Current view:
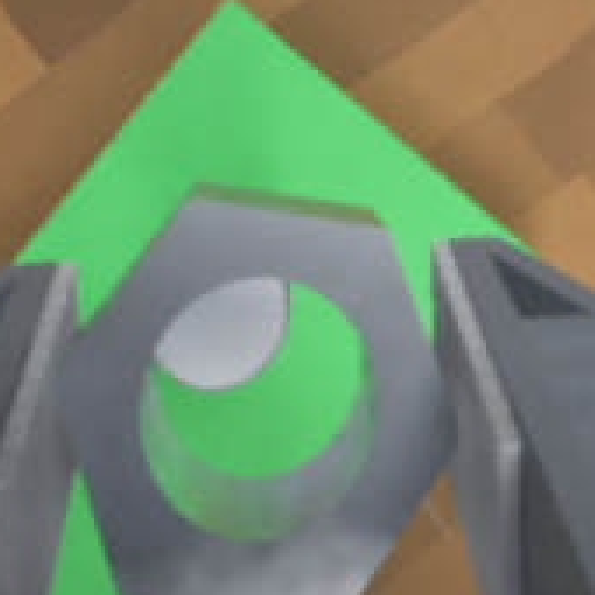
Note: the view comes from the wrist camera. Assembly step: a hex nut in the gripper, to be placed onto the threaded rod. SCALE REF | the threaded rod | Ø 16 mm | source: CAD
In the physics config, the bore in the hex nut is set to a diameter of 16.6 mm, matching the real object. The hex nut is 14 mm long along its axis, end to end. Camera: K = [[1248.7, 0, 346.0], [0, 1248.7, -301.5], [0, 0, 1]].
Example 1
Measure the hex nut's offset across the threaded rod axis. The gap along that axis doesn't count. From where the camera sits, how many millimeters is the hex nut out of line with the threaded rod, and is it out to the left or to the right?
4.2 mm, to the right

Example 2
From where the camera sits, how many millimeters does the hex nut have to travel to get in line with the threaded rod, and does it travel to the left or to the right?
4.2 mm, to the left

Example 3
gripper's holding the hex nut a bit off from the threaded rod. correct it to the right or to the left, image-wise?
to the left

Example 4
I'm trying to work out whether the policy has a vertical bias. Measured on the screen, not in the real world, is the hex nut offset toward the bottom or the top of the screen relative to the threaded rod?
Top

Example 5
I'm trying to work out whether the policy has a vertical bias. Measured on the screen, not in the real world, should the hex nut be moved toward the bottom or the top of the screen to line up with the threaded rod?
Bottom

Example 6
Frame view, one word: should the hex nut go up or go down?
down
